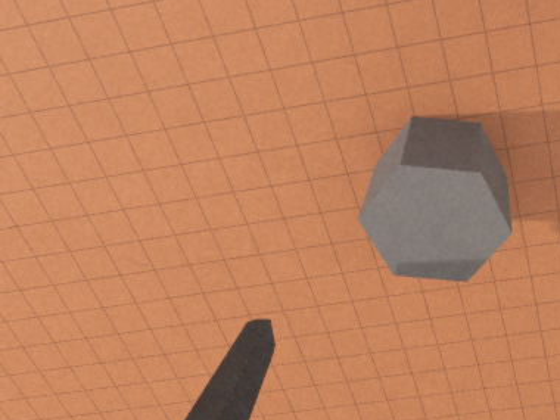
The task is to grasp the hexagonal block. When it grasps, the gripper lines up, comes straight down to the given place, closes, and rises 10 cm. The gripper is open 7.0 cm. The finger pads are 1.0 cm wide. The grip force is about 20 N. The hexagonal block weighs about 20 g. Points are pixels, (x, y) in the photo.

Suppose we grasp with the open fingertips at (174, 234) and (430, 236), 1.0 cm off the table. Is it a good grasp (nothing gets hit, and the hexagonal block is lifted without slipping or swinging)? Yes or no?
No
